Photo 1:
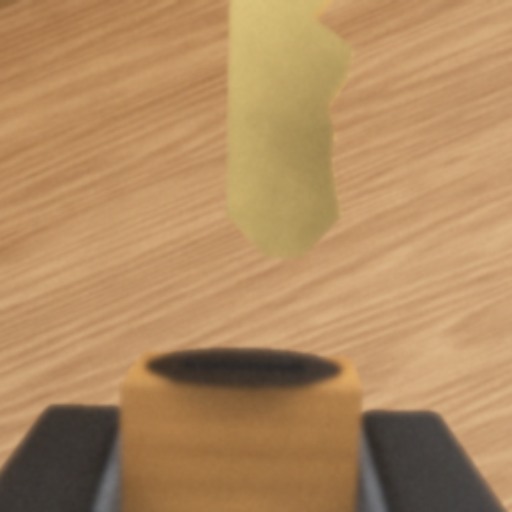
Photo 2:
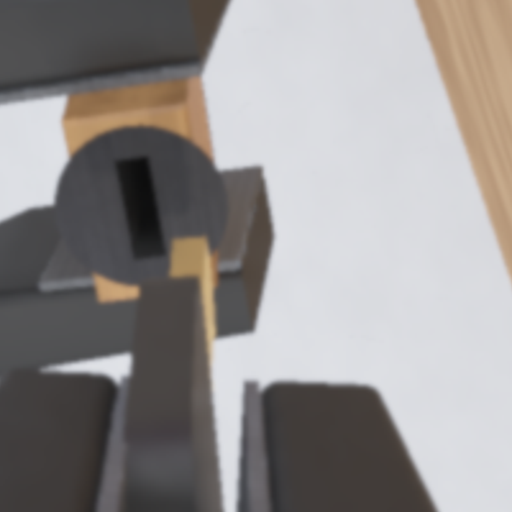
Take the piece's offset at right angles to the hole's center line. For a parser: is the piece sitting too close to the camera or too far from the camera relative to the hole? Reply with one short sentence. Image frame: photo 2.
It is too far from the camera.

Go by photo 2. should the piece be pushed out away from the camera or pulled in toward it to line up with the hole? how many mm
pulled in toward the camera, 1.6 mm

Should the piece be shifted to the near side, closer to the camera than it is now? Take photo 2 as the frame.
Yes

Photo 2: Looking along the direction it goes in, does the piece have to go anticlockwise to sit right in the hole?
Yes

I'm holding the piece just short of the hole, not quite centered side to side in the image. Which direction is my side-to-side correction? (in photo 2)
Leftward.

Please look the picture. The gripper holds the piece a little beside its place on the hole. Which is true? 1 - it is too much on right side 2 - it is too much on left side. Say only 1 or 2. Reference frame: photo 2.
1

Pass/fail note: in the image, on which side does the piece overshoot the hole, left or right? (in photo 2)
Right
